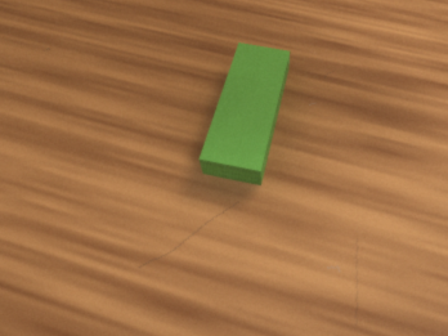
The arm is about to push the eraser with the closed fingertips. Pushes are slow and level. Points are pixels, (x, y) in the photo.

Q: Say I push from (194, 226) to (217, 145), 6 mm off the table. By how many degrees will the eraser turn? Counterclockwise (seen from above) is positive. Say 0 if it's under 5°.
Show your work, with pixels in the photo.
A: In the photo, it goes mostly up.
The center of mass is at (249, 108).
The push's line passes left of the center of mass.
Pushing up, left of the center of mass, turns it clockwise.
Answer: -12
